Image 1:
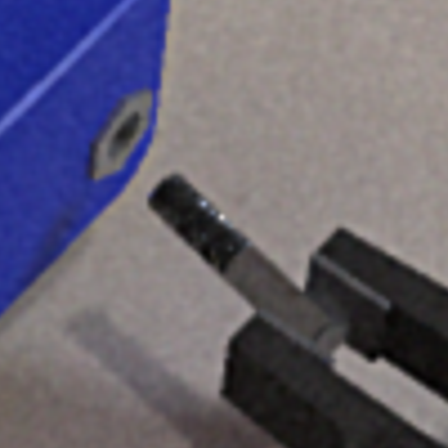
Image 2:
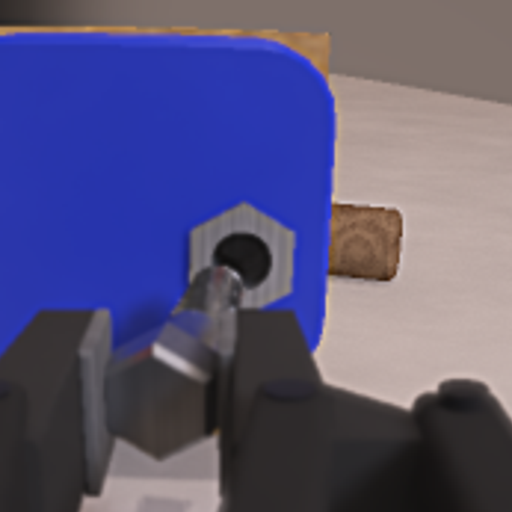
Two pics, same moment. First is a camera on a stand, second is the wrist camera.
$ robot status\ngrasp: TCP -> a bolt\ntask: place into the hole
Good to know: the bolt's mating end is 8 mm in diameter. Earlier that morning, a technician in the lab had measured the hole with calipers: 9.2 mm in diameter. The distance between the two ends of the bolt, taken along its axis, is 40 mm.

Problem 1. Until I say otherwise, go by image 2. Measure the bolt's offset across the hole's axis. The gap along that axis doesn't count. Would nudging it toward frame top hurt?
No
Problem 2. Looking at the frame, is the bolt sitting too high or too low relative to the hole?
Too low
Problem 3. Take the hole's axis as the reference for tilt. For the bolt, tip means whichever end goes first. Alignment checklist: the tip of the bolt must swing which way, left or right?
left
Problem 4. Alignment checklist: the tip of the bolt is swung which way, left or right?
right
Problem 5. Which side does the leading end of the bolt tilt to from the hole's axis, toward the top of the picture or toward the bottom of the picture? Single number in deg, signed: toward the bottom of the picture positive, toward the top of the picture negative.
-4
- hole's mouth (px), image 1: [123, 136]
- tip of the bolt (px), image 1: [163, 189]
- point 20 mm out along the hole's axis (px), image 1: [219, 195]
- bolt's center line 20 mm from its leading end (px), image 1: [244, 267]
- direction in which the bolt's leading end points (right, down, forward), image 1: [-0.65, -0.69, 0.32]
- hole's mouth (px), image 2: [241, 261]
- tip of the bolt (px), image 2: [217, 291]
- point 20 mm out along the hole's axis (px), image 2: [245, 295]
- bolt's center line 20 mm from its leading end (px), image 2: [190, 342]
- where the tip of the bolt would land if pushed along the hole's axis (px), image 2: [217, 272]
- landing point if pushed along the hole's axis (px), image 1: [110, 156]
